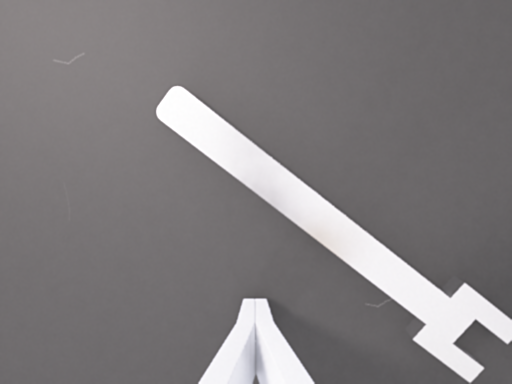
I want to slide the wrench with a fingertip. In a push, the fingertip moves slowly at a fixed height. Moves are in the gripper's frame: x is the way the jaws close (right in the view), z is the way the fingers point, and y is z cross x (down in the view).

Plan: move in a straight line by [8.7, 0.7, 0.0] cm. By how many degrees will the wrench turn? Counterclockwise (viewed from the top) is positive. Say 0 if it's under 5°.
13

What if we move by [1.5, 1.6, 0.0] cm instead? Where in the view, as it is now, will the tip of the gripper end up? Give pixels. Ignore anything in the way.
[290, 357]
